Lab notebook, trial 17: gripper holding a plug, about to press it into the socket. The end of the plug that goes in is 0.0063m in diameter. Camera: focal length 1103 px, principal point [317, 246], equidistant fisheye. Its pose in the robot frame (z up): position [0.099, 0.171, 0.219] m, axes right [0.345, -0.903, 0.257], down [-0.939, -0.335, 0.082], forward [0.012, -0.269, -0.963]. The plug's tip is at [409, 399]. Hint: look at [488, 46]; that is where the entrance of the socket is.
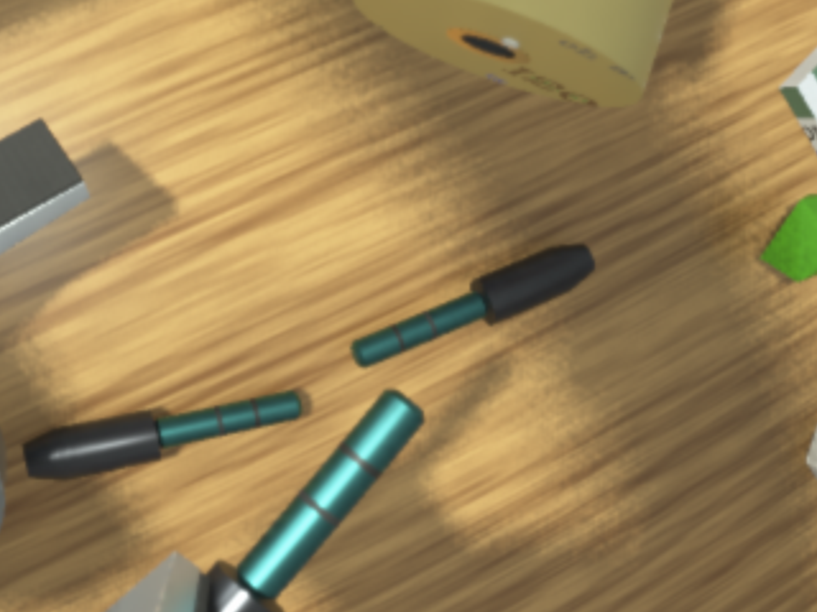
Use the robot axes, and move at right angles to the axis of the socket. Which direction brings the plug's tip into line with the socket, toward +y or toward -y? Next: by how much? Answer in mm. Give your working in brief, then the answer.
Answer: Move to the right ≈ -5.5 mm, along [0.00, -0.93, 0.37]
Move further from the camera ≈ -7.1 mm, along [0.00, -0.37, -0.93]
y: -5.5 × -0.93 + -7.1 × -0.37 = 7.7 mm
=> 7.7 mm +y
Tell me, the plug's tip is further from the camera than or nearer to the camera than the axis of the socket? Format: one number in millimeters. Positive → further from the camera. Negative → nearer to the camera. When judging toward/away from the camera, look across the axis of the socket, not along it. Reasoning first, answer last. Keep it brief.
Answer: Tip at [409, 399], socket at [488, 46]
Gap along the axis ≈ 42.4 mm
Pushed straight in, it lands at [527, 74]
Its miss has a component of 13.4 px further from the camera
Scale that way ≈ 1.88 px/mm
Offset = 13.4 / 1.88 = 7.1 mm
=> 7.1
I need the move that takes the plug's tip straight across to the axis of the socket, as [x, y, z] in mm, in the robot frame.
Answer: [0.0, 7.8, 4.6]
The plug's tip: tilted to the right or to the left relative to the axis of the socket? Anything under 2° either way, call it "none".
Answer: right
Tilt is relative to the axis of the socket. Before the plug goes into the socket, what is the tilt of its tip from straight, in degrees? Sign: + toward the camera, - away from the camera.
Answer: -8°
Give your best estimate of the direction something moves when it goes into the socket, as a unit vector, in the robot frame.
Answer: [1.00, 0.00, 0.00]
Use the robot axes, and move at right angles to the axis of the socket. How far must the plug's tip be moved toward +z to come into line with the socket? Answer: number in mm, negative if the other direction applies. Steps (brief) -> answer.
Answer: Move to the right ≈ -5.5 mm, along [0.00, -0.93, 0.37]
Move further from the camera ≈ -7.1 mm, along [0.00, -0.37, -0.93]
z: -5.5 × 0.37 + -7.1 × -0.93 = 4.6 mm
=> 4.6
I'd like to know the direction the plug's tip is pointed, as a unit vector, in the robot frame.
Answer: [0.94, -0.35, 0.00]
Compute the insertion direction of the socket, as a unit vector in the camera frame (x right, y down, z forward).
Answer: [0.34, -0.94, 0.01]
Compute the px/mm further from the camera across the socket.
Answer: 2.0
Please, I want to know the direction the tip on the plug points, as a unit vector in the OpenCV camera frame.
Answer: [0.64, -0.76, 0.10]
